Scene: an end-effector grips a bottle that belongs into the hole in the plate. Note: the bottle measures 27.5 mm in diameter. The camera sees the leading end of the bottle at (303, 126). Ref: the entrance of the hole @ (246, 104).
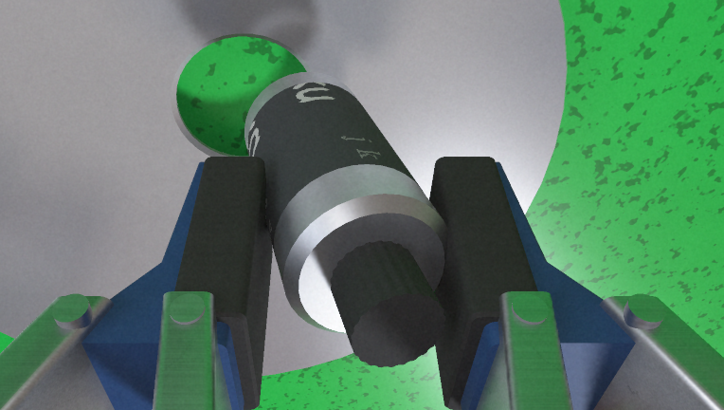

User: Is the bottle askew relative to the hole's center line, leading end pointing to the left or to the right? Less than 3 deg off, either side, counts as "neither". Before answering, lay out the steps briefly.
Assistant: Leading end at (303, 126)
50 mm back along its center line: (363, 256)
If it were straight, that would be at (326, 283)
The difference has a component of 37.7 px to the right
At about 6.1 px/mm, that's 37.7 / 6.1 = 6.2 mm
Its back end leans asin(6.2 / 50) = 7° that way, so its leading end points to the left
=> left
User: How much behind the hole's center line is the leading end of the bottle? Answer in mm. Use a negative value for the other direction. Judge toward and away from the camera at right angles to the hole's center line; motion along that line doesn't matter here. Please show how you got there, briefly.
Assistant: Leading end at (303, 126), hole at (246, 104)
Gap along the axis ≈ 13.4 mm
Pushed straight in, it lands at (298, 98)
Its miss has a component of 2.4 px toward the viewer
Scale that way ≈ 3.59 px/mm
Offset = 2.4 / 3.59 = 0.7 mm
=> -0.7
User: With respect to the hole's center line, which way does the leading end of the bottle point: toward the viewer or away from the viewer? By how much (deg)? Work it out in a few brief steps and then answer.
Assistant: Leading end at (303, 126)
50 mm back along its center line: (363, 256)
If it were straight, that would be at (326, 283)
The difference has a component of 20.9 px toward the viewer
At about 4.36 px/mm, that's 20.9 / 4.36 = 4.8 mm
Its back end leans asin(4.8 / 50) = 6° that way, so its leading end points away from the viewer
=> 6 deg away
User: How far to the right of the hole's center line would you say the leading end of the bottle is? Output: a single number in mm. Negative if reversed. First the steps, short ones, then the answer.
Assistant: Leading end at (303, 126), hole at (246, 104)
Gap along the axis ≈ 13.4 mm
Pushed straight in, it lands at (298, 98)
Its miss has a component of 52.8 px to the right
Scale that way ≈ 4.04 px/mm
Offset = 52.8 / 4.04 = 13.1 mm
=> 13.1
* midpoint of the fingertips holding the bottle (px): (348, 209)
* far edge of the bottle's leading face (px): (305, 170)
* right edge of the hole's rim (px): (314, 99)
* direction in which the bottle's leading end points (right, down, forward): [-0.23, -0.52, 0.82]
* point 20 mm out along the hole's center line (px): (246, 148)
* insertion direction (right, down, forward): [-0.11, -0.61, 0.78]
